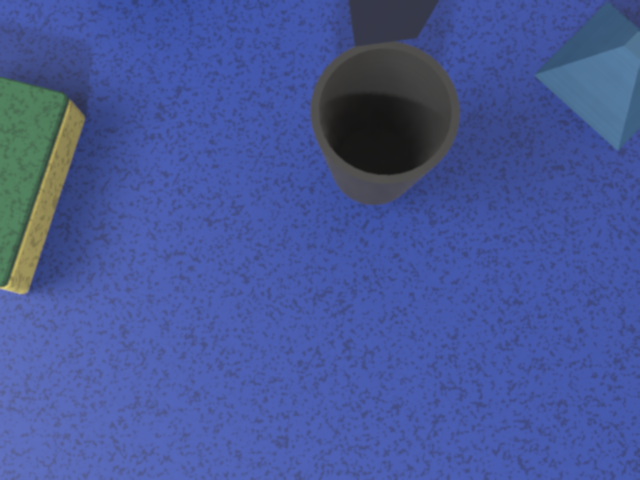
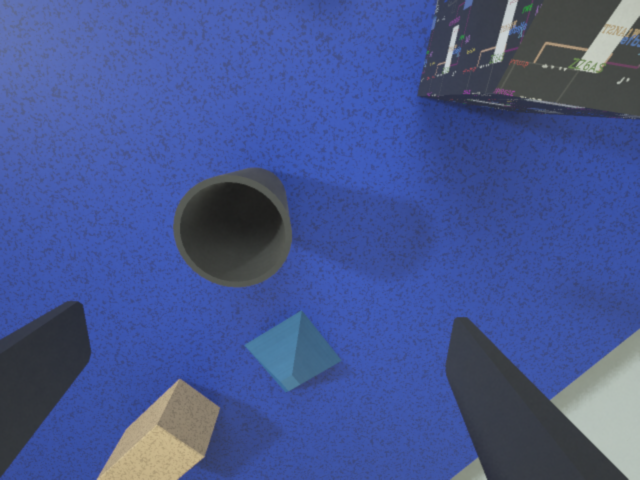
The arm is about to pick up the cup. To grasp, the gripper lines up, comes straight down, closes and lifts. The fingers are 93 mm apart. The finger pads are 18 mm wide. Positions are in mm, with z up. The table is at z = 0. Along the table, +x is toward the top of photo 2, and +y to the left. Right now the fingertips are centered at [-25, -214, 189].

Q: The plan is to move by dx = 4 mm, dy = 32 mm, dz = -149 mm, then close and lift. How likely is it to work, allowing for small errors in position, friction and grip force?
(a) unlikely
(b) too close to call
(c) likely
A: c

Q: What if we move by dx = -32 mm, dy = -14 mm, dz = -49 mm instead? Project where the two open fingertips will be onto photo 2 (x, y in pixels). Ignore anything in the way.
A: [206, 329] and [437, 338]

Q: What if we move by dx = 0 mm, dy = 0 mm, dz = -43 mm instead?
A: [153, 262] and [411, 273]

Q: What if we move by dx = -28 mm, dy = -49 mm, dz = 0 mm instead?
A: [284, 415] and [612, 427]

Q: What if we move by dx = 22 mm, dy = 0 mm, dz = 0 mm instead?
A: [68, 246] and [459, 263]
